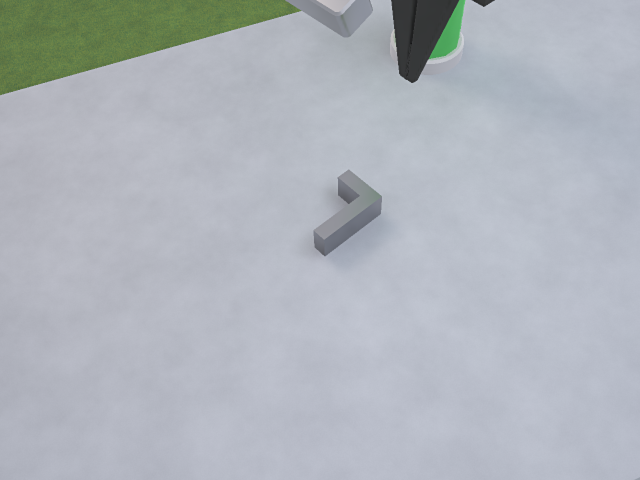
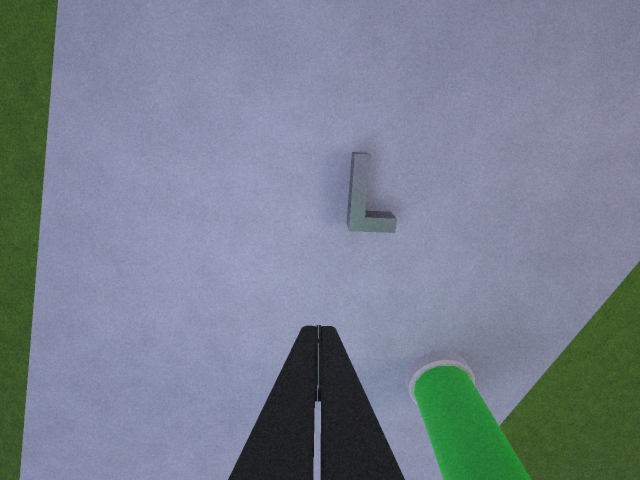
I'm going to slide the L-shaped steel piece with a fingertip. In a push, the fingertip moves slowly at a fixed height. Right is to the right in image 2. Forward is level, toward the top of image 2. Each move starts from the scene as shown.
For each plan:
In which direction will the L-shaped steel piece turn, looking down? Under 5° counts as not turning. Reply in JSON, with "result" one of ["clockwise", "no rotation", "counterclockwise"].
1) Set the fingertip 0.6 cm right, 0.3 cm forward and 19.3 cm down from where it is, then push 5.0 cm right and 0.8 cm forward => {"result": "counterclockwise"}
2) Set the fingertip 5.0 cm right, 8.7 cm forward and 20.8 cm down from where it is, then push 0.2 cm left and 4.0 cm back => {"result": "no rotation"}
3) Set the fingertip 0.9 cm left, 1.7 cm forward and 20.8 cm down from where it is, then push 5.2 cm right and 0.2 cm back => {"result": "no rotation"}
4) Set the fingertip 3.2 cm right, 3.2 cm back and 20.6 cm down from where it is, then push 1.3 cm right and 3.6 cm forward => {"result": "no rotation"}
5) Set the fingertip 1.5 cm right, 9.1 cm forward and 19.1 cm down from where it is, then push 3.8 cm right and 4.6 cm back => {"result": "clockwise"}
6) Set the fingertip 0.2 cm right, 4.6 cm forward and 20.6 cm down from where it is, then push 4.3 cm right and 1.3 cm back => {"result": "clockwise"}
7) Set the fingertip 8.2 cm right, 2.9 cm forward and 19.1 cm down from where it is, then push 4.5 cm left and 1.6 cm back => {"result": "counterclockwise"}
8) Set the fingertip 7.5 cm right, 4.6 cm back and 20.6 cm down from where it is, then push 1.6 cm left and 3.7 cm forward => {"result": "no rotation"}
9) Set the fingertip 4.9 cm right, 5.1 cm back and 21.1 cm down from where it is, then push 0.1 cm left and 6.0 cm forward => {"result": "no rotation"}
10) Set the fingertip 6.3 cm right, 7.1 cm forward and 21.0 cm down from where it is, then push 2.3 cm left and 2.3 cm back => {"result": "counterclockwise"}
